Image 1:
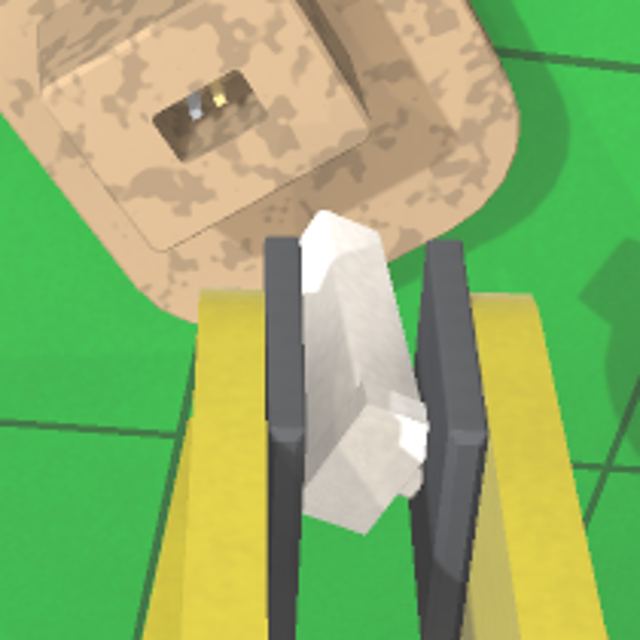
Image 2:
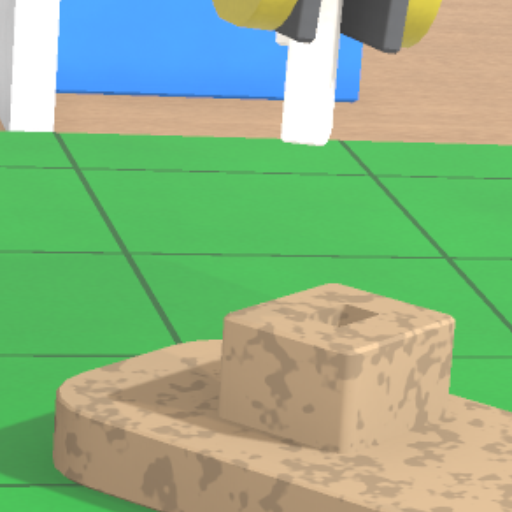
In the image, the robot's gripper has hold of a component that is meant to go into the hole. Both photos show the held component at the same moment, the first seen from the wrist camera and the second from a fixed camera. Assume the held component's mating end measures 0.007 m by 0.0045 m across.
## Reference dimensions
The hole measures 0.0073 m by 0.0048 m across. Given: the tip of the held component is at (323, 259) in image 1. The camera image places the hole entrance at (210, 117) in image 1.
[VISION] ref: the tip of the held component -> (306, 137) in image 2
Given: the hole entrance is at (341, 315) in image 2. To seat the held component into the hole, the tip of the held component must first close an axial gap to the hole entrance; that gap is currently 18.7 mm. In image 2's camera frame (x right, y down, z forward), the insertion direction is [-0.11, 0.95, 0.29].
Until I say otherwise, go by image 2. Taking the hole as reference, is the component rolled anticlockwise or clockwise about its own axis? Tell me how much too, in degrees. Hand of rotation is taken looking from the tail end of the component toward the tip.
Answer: anticlockwise, 32°
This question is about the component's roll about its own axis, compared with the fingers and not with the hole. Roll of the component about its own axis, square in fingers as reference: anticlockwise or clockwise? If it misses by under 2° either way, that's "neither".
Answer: clockwise
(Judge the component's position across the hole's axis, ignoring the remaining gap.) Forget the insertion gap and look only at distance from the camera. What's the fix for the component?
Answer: Move it away from the camera.
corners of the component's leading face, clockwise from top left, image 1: (320, 205), (381, 230), (326, 311), (265, 287)
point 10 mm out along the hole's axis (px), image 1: (224, 192)
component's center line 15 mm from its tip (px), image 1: (354, 411)
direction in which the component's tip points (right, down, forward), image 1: [-0.09, -0.65, 0.76]
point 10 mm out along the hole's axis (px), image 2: (348, 220)
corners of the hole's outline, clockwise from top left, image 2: (300, 316), (343, 303), (381, 314), (338, 327)
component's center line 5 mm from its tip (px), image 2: (310, 88)
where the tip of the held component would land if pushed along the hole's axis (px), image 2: (292, 317)
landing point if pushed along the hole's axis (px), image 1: (285, 113)
